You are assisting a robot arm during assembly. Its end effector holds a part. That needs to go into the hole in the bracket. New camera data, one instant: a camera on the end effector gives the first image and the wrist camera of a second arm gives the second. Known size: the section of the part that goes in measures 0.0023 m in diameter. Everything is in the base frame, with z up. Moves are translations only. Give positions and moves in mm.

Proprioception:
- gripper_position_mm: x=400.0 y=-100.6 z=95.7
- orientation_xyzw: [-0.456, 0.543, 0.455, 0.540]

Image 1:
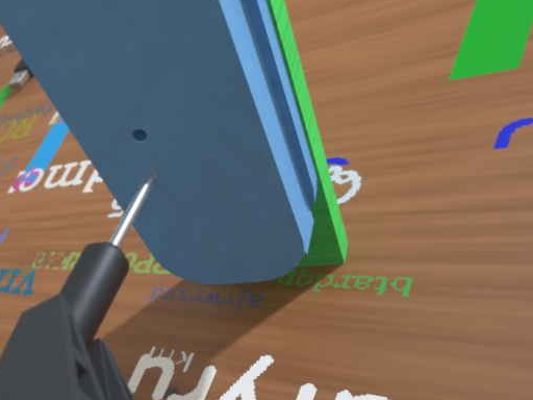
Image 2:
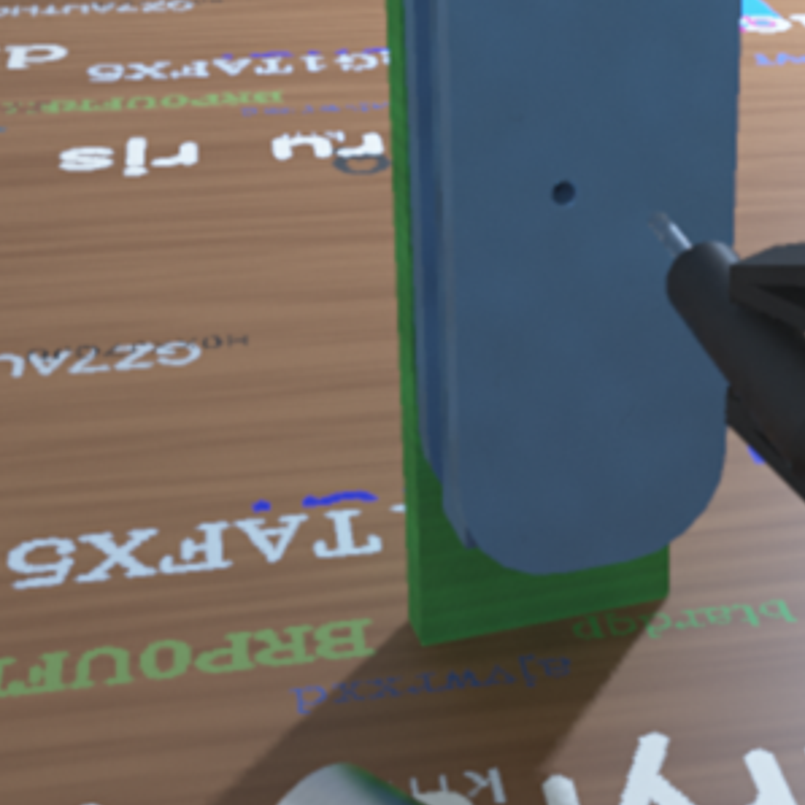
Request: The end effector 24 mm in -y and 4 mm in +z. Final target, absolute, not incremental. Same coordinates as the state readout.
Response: x=400.0 y=-124.6 z=99.7
